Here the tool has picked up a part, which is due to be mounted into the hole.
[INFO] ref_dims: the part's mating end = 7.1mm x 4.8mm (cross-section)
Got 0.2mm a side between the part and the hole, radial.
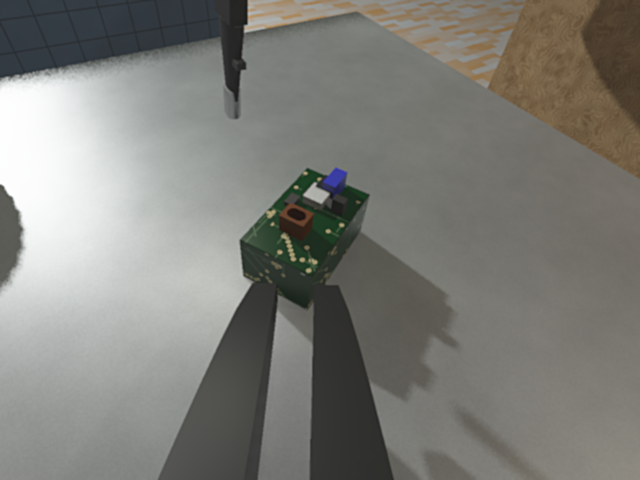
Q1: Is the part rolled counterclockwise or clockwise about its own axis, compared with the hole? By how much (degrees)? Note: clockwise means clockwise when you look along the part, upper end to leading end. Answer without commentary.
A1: clockwise, 30 deg
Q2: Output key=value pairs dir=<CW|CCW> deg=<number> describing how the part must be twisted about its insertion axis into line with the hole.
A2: dir=CCW deg=30
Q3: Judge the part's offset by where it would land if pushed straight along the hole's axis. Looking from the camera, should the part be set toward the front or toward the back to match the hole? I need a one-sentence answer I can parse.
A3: It should be set toward the front.
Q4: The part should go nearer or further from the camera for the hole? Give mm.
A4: Nearer, 24 mm.
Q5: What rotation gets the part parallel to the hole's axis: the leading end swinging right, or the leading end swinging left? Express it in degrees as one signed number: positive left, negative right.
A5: -4
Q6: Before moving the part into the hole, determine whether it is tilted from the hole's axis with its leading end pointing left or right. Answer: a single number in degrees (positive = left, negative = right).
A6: 4
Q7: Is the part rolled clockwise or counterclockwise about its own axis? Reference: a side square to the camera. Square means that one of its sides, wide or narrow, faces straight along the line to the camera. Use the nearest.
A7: counterclockwise
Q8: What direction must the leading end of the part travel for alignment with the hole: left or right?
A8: right
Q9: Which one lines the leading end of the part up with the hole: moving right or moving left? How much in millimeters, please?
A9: right, 22 mm
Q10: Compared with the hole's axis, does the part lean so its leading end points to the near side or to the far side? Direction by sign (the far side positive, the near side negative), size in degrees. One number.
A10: 1
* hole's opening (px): (296,214)
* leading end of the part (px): (232,114)
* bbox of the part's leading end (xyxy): [224, 109, 240, 119]
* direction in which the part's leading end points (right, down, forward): [-0.15, 0.63, 0.76]
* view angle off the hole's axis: 44 deg
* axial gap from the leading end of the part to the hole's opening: 25 mm
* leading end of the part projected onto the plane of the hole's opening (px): (237,170)
